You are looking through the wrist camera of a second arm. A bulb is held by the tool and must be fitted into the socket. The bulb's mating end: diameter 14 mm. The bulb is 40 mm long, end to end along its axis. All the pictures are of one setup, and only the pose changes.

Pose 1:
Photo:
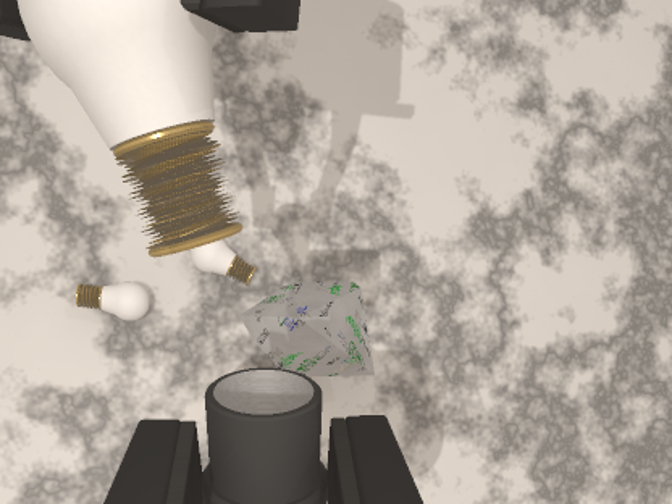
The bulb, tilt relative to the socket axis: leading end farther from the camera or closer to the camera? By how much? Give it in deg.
6° closer
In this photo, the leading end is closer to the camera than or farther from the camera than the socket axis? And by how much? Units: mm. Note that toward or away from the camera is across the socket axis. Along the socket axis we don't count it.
2.1 mm farther
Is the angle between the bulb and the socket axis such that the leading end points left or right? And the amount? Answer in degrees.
15° right
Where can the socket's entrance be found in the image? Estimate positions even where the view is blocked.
(263, 390)
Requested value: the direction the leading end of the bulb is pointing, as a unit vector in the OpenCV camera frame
[0.26, 0.90, 0.35]

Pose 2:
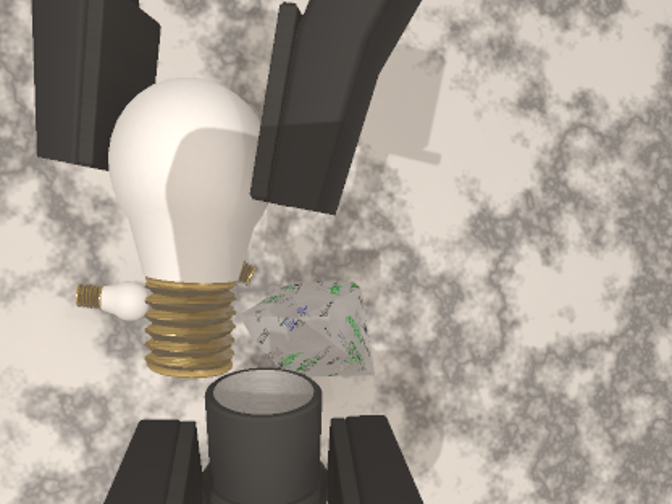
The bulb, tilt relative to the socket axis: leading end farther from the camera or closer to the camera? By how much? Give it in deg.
7° closer
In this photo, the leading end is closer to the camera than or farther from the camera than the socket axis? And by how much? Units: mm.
5.1 mm farther
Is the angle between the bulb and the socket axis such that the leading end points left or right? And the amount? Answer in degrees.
5° left
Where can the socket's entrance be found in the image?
(263, 390)
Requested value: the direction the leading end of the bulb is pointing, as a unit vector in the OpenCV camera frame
[-0.07, 0.95, 0.31]
